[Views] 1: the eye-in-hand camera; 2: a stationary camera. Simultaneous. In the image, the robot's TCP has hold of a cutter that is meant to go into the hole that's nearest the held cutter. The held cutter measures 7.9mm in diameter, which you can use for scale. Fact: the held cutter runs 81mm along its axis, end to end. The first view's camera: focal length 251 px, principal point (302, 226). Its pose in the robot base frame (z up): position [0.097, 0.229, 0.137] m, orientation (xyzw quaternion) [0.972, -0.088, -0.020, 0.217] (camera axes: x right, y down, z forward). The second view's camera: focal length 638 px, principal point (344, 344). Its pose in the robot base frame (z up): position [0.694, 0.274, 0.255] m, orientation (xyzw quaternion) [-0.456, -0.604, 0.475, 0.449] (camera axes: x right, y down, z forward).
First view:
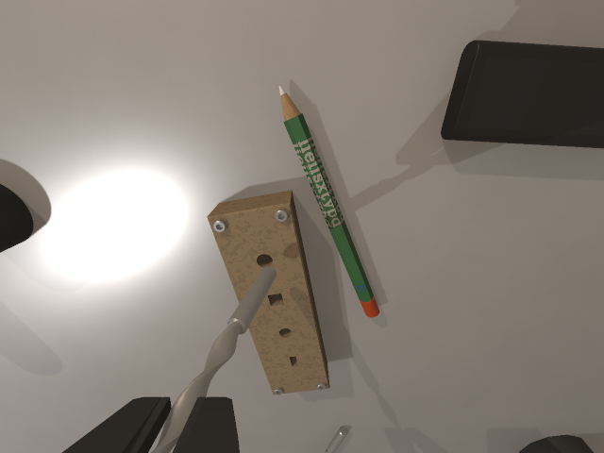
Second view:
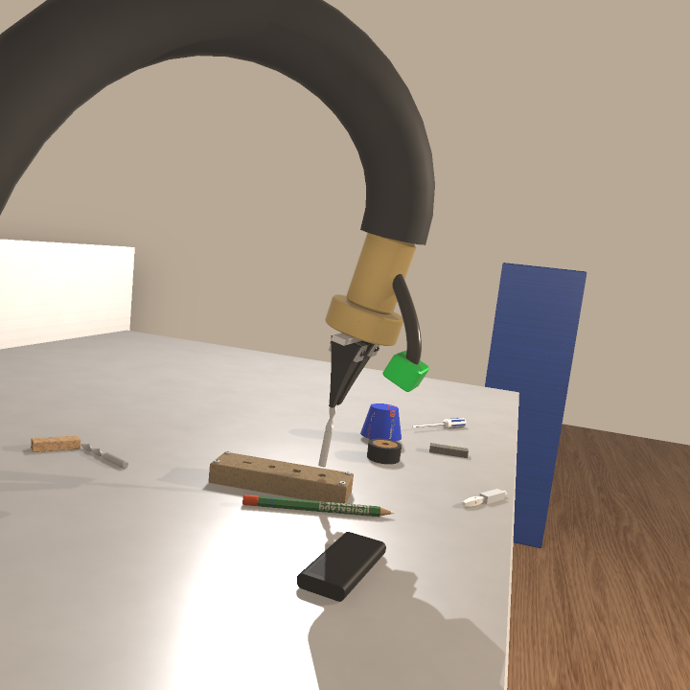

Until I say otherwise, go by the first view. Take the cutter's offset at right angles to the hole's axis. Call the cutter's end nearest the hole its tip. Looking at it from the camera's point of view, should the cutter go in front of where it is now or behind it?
behind
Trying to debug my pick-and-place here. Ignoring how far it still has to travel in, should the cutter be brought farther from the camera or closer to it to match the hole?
Farther
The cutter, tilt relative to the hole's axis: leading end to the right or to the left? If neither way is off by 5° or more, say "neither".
right
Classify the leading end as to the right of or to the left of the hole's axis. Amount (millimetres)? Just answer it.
4 mm right
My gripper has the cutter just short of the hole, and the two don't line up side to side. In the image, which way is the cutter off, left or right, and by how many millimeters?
Right, 4 mm
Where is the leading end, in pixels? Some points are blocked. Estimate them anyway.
(269, 272)
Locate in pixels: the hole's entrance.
(264, 261)
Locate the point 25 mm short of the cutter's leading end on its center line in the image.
(248, 306)
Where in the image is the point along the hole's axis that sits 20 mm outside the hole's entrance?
(259, 284)
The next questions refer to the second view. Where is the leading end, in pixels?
(321, 466)
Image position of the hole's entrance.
(321, 475)
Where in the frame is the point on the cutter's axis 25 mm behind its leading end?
(326, 442)
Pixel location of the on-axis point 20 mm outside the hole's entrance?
(323, 457)
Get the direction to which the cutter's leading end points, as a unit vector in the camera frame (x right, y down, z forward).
[-0.19, 0.98, -0.07]
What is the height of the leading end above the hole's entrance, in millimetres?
11
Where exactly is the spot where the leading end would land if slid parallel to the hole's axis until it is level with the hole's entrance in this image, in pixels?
(320, 476)
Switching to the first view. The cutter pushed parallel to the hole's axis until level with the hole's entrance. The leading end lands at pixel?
(271, 260)
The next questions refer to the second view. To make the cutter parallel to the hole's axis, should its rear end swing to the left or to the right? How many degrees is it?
5° left
